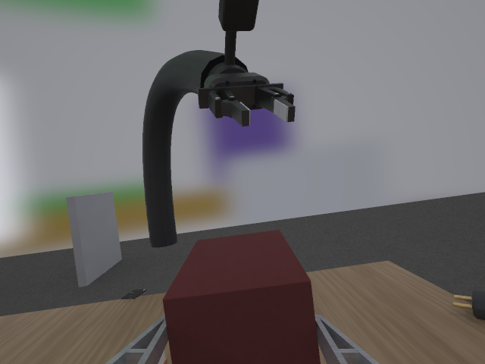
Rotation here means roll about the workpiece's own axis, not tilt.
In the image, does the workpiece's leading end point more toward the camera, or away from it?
Away
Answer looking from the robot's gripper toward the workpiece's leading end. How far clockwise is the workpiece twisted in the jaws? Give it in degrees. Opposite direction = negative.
-7
